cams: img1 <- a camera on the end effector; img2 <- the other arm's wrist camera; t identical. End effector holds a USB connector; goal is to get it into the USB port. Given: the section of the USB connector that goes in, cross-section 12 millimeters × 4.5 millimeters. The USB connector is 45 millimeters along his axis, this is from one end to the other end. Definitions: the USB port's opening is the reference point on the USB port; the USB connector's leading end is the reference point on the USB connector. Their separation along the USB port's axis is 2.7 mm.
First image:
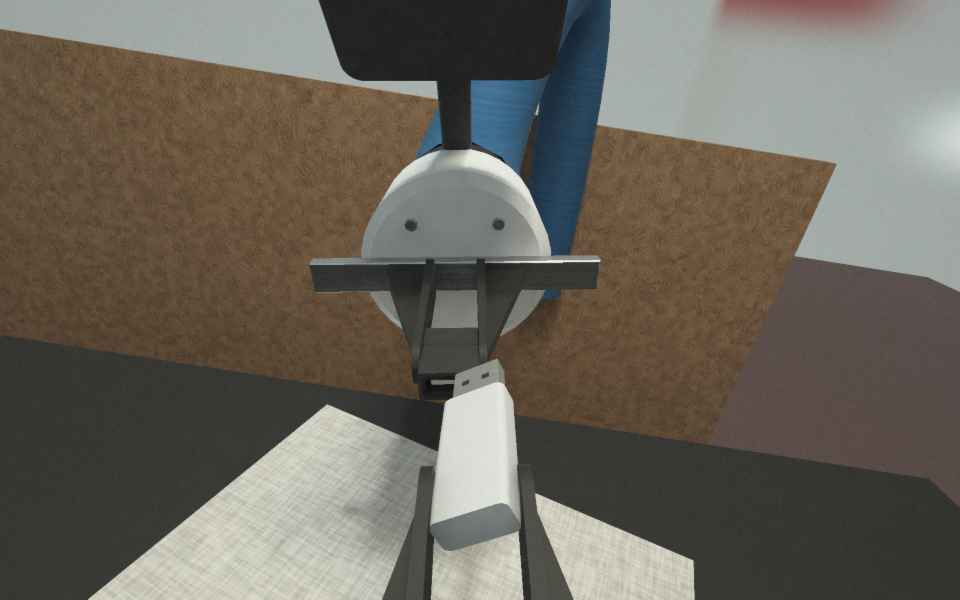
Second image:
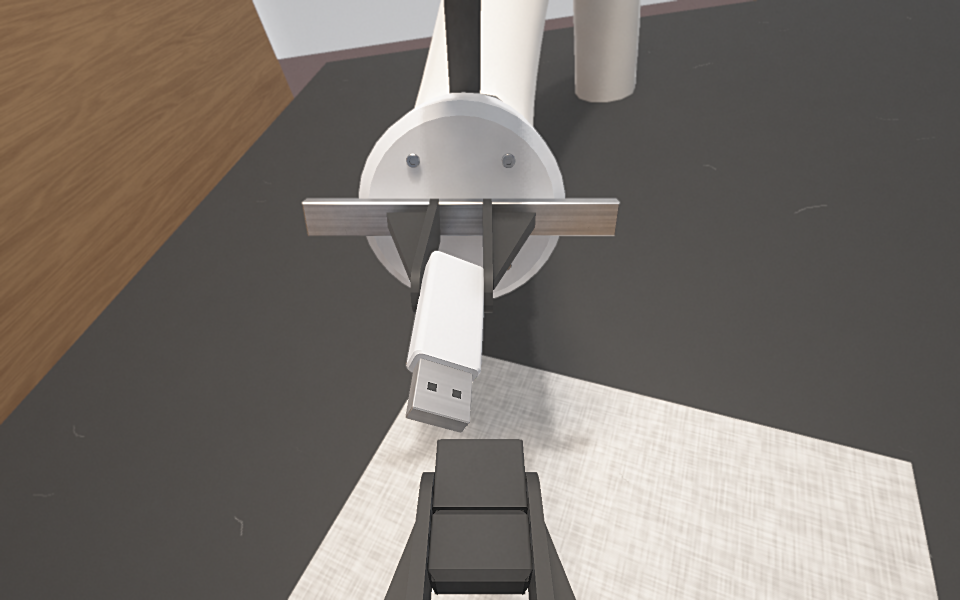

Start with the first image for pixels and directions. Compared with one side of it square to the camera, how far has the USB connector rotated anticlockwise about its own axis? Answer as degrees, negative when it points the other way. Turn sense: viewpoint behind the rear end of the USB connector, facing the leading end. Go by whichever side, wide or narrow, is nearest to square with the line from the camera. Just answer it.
26

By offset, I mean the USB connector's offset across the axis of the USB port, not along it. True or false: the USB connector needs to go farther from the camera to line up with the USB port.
True

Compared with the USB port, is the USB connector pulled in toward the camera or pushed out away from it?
Pulled in

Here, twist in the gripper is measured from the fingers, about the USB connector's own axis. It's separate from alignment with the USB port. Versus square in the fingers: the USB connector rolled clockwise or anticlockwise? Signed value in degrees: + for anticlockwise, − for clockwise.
25

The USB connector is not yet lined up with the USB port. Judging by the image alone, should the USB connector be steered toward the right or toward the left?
Toward the left

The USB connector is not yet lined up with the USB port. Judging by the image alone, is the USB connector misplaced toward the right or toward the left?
Toward the right

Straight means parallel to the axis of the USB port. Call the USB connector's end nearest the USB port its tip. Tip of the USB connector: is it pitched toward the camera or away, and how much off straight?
Away, 2°

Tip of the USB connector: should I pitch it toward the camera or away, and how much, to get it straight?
Toward, 2°

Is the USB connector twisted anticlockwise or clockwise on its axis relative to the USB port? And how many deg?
25° anticlockwise

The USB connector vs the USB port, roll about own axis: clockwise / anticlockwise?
Anticlockwise

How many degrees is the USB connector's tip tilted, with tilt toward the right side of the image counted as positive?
2°

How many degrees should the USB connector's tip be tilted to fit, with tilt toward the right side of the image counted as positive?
-2°

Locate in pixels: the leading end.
[479, 372]

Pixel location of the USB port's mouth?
[449, 386]

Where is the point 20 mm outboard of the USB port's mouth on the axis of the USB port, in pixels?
[445, 442]

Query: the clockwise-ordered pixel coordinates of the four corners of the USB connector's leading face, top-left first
[454, 374], [497, 357], [504, 371], [462, 387]

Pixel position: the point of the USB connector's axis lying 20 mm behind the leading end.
[478, 425]

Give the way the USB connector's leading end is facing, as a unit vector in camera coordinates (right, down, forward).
[0.02, -0.43, 0.90]

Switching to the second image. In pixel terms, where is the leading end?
[437, 421]

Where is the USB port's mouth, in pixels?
[479, 451]

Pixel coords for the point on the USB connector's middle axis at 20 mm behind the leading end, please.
[446, 342]

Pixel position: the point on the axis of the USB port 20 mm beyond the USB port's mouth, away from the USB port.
[479, 372]

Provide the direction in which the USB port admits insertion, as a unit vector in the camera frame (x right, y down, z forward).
[0.00, 0.67, -0.75]

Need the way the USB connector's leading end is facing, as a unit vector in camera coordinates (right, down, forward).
[-0.04, 0.70, -0.72]

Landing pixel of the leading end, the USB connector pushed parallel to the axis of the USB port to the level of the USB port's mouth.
[436, 433]

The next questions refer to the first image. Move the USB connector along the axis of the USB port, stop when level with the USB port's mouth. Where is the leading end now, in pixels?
[479, 366]

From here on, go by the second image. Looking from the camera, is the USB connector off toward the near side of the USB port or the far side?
Near side

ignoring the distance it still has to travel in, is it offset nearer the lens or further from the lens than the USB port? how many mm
nearer the lens, 6 mm
